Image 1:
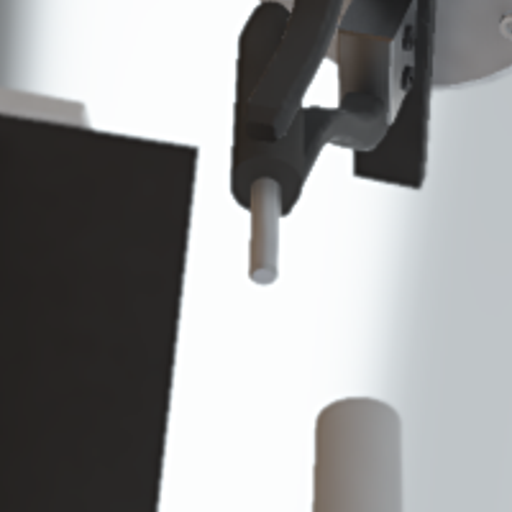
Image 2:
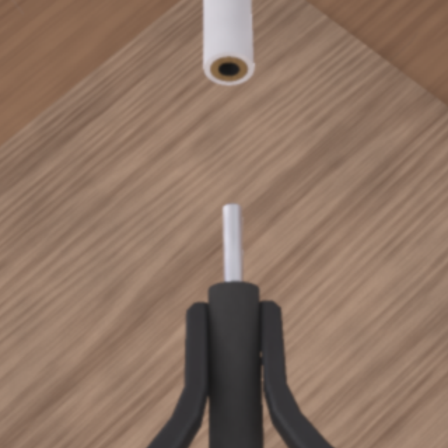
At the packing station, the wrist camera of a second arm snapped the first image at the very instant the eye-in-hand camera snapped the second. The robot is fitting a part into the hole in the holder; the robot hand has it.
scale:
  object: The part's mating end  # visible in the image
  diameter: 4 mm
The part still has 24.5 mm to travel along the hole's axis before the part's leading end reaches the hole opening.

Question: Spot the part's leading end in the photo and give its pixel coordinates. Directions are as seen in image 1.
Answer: (263, 277)

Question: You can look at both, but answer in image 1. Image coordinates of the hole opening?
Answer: (358, 425)

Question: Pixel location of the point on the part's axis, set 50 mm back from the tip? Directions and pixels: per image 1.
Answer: (270, 52)

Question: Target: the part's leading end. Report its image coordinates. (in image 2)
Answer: (232, 205)

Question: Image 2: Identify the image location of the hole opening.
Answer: (229, 69)

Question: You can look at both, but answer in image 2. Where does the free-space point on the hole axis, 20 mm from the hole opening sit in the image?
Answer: (231, 155)

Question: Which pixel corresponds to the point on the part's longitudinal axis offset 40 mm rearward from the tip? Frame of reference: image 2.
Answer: (235, 403)

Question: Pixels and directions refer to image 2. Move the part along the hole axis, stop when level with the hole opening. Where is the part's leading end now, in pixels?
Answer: (229, 105)

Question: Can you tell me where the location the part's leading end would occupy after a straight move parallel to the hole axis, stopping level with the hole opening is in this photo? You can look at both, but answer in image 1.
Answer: (252, 424)

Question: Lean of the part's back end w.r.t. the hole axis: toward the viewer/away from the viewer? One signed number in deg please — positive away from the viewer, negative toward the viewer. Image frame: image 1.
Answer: 1

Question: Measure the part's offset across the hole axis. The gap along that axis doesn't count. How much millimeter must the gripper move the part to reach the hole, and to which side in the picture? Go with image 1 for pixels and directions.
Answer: 12.0 mm to the right

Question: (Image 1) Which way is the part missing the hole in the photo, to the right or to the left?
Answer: It's missing it to the left.

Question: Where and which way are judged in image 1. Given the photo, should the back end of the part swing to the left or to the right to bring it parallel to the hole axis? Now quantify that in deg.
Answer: right, 2 degrees

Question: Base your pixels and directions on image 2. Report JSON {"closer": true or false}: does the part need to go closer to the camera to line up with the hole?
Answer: {"closer": true}

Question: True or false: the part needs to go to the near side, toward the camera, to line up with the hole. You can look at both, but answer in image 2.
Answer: True
